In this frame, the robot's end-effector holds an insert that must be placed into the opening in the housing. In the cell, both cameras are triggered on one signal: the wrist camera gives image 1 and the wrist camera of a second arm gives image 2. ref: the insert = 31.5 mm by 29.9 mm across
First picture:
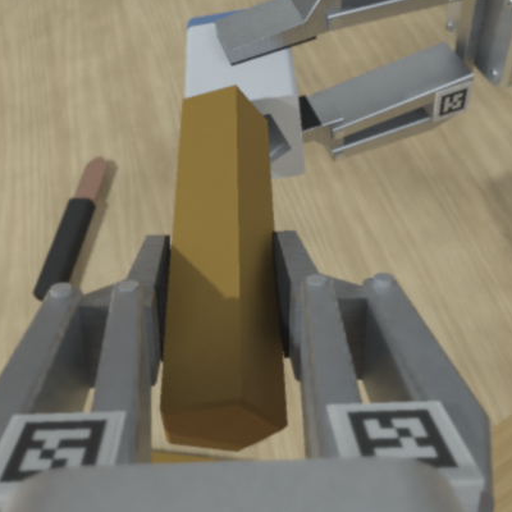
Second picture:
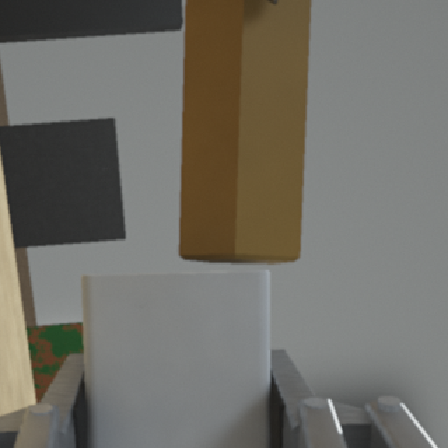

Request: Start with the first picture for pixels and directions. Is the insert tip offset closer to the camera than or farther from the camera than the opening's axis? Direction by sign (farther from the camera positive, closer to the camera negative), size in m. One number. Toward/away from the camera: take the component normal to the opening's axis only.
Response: -0.0162
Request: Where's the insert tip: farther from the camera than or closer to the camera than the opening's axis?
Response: closer
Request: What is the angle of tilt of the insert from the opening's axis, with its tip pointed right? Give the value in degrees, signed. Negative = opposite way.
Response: 1
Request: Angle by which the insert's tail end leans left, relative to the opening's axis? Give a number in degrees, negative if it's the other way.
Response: 1
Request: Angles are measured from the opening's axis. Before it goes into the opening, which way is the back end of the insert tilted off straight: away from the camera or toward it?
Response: The back end is tilted 3° toward the camera.
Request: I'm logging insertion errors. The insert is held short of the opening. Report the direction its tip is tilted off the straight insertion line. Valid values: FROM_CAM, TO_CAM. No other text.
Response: FROM_CAM
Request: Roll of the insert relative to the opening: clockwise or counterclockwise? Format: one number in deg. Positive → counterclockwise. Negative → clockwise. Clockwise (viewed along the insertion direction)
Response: 8
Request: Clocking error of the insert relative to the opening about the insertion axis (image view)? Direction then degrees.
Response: CCW 8 deg
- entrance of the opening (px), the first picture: (248, 144)
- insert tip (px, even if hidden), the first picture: (221, 118)
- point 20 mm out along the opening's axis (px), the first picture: (250, 183)
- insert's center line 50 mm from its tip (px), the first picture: (220, 224)
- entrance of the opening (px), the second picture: (175, 273)
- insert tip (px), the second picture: (239, 261)
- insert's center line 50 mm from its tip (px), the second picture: (246, 67)
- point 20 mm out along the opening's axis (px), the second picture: (173, 193)
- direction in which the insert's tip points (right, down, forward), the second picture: [-0.03, 1.00, 0.09]
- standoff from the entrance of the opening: 0.0027 m
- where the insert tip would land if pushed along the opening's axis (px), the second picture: (239, 271)
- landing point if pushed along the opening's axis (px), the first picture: (221, 113)
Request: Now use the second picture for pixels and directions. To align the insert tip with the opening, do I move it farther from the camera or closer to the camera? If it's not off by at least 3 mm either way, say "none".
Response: closer
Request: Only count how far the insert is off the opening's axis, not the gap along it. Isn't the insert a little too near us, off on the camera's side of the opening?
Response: No
